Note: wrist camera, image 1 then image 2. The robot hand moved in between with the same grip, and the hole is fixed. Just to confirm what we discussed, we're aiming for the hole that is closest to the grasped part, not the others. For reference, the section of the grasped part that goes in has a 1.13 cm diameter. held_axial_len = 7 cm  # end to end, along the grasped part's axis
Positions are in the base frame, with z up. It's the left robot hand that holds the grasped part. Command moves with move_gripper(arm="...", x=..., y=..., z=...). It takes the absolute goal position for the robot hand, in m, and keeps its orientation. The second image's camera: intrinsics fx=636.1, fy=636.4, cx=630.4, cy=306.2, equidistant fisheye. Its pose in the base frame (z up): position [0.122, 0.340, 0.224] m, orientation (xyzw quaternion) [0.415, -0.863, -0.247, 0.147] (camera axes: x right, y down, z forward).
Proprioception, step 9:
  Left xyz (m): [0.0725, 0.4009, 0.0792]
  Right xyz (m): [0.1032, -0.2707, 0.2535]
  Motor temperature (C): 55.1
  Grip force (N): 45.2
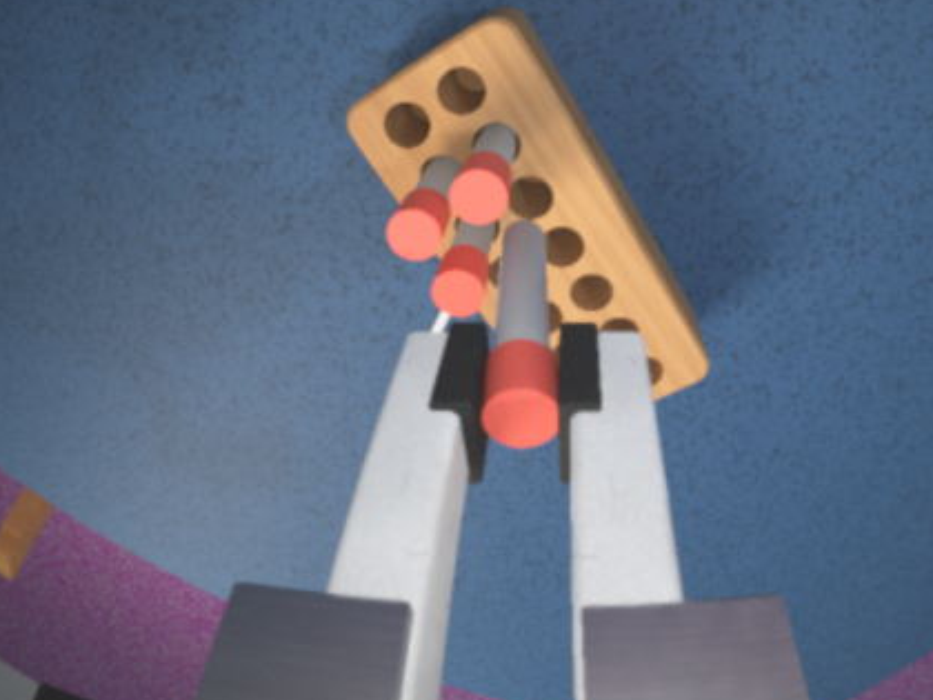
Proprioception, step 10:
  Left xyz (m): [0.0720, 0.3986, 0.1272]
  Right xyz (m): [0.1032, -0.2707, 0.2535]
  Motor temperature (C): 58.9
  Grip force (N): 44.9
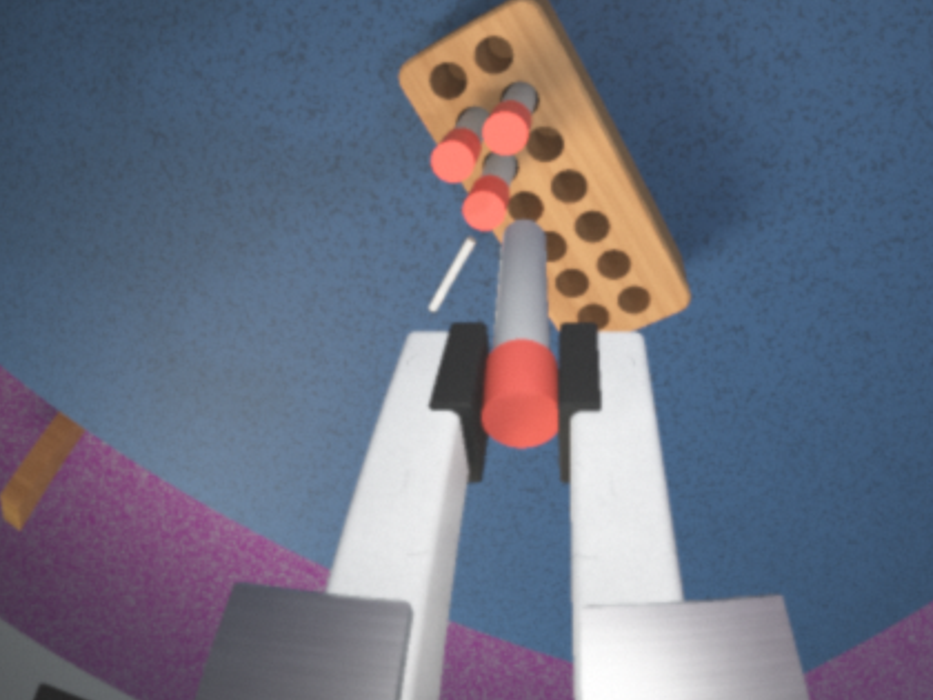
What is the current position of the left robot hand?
[0.0720, 0.3986, 0.1272]

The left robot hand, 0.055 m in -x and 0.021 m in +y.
move_gripper(arm="left", x=0.0170, y=0.4196, z=0.1272)
